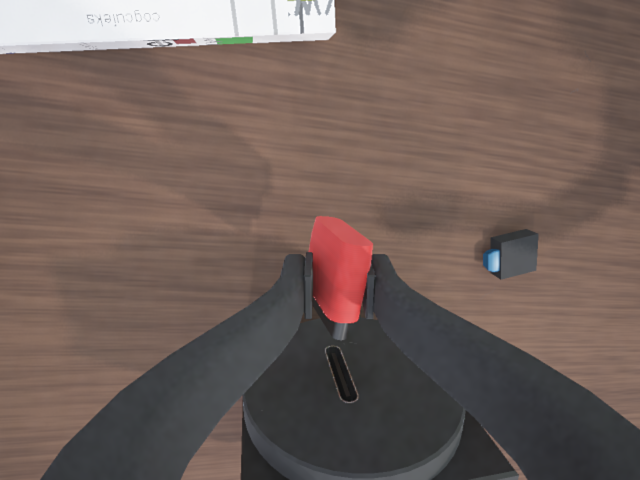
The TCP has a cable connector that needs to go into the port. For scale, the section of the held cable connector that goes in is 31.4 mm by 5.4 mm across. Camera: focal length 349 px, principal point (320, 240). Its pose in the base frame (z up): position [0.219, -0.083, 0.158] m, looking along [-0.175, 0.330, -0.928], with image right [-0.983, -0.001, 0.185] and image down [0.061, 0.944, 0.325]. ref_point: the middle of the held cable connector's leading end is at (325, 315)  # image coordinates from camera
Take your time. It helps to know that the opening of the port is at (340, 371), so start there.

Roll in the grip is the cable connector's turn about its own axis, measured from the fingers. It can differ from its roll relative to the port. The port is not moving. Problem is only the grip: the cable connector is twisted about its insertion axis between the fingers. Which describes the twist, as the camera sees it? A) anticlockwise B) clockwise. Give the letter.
A

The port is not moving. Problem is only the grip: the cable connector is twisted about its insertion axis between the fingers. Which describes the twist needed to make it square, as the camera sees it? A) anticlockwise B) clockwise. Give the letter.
B

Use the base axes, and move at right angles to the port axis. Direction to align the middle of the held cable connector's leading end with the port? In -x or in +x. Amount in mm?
-x, 6.3 mm

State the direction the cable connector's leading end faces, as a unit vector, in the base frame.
[0.17, 0.99, 0.00]

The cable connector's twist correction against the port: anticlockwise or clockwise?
The twist correction is clockwise.

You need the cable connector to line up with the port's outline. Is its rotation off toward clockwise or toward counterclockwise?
It's off toward counterclockwise.

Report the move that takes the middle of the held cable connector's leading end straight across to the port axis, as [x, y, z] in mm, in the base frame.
[-6.3, 0.0, -0.5]

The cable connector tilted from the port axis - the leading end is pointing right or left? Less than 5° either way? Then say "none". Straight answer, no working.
Left

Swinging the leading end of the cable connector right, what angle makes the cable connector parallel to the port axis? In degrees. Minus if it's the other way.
+10

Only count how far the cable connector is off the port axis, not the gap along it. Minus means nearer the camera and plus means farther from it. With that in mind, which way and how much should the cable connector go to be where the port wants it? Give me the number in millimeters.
+1.9 mm

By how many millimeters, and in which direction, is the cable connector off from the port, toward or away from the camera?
1.9 mm toward the camera

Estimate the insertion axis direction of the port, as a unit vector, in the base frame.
[0.00, 1.00, 0.00]
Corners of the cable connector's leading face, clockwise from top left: (305, 295), (318, 295), (348, 339), (333, 340)
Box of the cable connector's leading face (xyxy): [305, 295, 348, 340]
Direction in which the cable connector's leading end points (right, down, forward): [-0.17, 0.94, 0.29]
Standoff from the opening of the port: 26.2 mm
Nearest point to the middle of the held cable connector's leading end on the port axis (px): (341, 313)
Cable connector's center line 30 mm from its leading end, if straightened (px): (325, 238)
